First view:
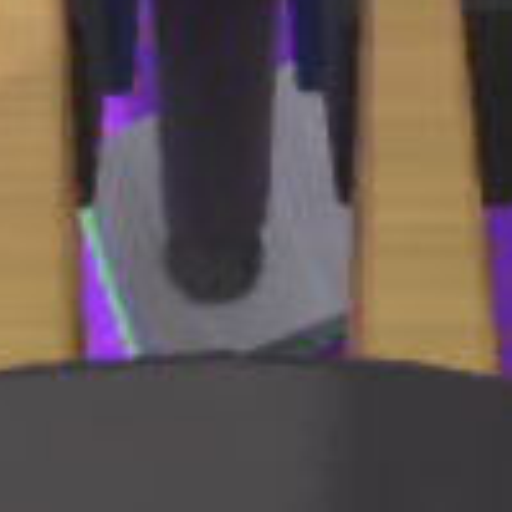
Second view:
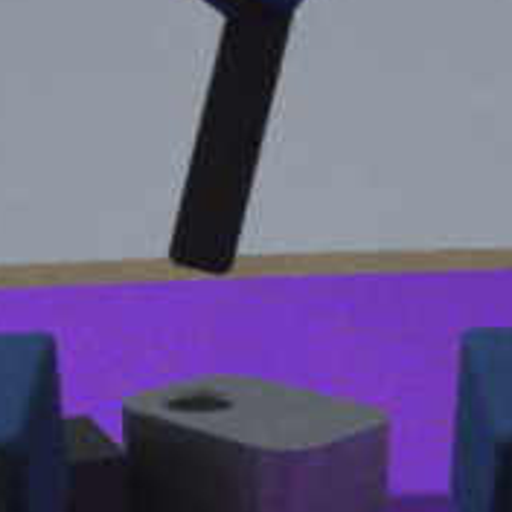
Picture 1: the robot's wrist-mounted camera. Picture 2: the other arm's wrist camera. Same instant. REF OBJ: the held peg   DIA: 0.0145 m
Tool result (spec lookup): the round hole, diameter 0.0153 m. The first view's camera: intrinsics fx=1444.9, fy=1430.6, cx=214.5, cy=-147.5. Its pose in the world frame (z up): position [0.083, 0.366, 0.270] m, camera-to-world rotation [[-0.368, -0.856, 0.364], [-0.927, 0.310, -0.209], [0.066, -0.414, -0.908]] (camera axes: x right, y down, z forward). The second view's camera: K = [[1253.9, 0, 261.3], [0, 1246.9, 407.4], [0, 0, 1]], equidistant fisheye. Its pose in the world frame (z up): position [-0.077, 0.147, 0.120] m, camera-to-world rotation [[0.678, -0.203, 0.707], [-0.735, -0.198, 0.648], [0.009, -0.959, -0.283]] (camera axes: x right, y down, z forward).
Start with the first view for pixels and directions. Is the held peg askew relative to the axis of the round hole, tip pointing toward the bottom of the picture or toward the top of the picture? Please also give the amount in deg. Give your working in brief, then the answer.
Tip at [215, 211]
30 mm back along its center line: [214, 96]
If it were straight, that would be at [232, 164]
The difference has a component of 69.7 px toward the top of the picture
At about 8.31 px/mm, that's 69.7 / 8.31 = 8.4 mm
Its back end leans asin(8.4 / 30) = 16° that way, so its tip points toward the bottom of the picture
So: 16 deg down
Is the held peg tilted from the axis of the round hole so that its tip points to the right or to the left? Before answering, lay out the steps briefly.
Tip at [215, 211]
30 mm back along its center line: [214, 96]
If it were straight, that would be at [232, 164]
The difference has a component of 17.3 px to the left
At about 8.46 px/mm, that's 17.3 / 8.46 = 2.0 mm
Its back end leans asin(2.0 / 30) = 4° that way, so its tip points to the right
So: right
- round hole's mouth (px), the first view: [215, 252]
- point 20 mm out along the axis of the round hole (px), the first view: [225, 229]
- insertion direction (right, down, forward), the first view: [-0.07, 0.41, 0.91]
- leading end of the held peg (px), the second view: [198, 270]
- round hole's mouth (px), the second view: [198, 400]
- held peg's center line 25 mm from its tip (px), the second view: [224, 160]
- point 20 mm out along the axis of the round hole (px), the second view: [198, 313]
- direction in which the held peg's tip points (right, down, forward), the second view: [-0.23, 0.97, 0.10]
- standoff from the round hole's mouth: 29.2 mm
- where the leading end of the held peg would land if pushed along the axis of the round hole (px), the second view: [198, 398]
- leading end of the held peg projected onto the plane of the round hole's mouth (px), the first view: [202, 247]
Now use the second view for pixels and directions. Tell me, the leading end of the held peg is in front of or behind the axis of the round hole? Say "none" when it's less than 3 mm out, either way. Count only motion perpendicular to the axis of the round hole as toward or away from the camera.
none
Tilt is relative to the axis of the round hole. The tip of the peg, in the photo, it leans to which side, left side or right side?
left
